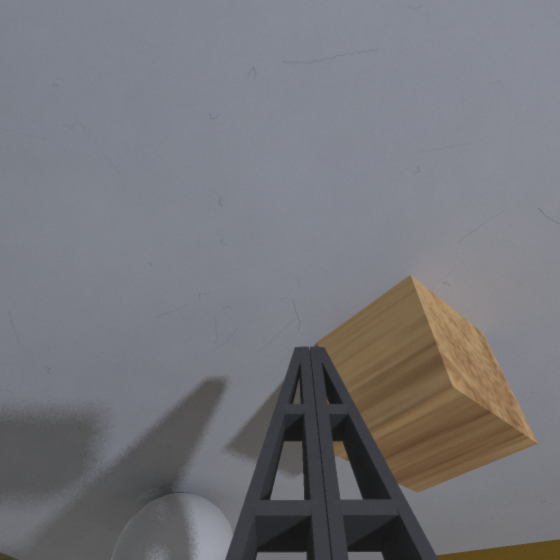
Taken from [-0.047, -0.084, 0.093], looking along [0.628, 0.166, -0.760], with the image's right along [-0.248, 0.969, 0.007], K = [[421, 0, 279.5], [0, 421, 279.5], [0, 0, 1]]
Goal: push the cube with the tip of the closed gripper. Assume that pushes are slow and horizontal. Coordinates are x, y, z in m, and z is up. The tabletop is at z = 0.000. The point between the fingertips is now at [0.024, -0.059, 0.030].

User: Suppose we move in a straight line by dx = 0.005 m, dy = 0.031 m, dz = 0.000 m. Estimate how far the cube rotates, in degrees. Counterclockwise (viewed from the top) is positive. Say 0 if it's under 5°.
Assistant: -18
